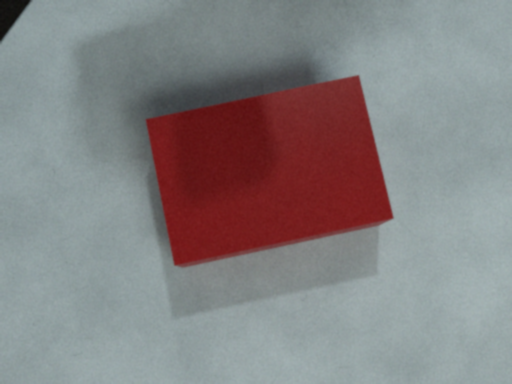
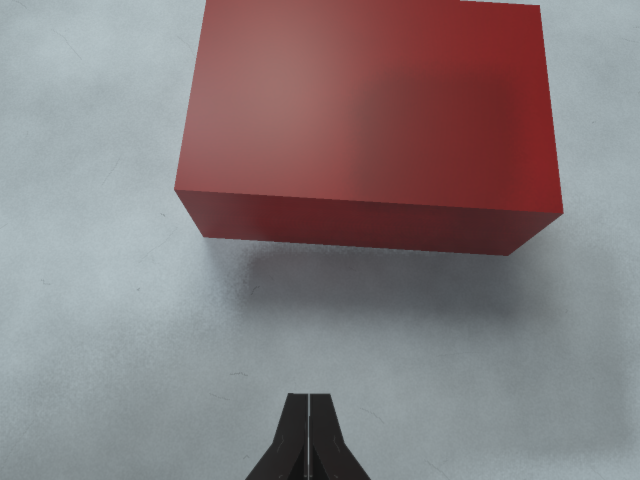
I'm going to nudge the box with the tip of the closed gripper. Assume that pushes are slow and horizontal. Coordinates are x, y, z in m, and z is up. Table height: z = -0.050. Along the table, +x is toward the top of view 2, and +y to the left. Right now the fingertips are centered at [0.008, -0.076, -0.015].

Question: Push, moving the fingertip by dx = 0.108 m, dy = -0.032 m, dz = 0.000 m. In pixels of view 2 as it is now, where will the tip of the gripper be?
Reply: [406, 80]

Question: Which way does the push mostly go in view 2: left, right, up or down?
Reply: up

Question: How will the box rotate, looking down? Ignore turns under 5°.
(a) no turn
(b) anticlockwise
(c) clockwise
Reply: b
